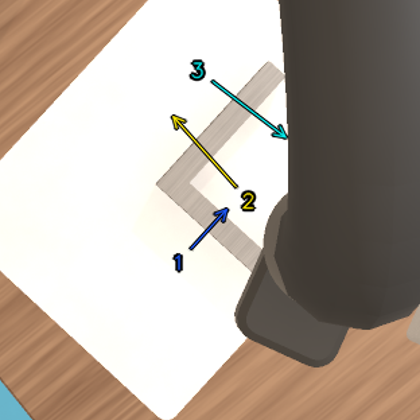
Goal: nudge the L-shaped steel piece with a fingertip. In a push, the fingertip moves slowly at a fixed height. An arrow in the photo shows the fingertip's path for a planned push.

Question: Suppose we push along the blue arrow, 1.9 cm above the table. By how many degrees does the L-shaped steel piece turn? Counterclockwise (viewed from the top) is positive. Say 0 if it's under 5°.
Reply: 13
